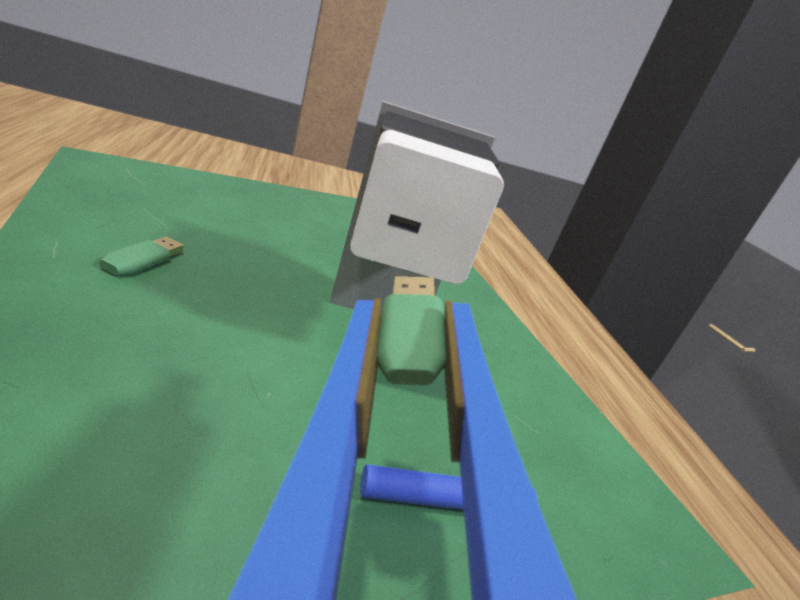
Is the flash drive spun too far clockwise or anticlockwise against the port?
anticlockwise

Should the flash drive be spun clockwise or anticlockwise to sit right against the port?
clockwise

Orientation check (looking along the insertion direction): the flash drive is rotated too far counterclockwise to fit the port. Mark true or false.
True

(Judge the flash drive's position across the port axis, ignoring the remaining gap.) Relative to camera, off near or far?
Far

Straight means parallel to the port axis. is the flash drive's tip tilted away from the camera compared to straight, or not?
no

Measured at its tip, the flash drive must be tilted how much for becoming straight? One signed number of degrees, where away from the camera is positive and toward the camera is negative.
+4°

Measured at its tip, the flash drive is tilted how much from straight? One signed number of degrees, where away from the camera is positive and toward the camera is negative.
-4°

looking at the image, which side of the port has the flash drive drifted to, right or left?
right
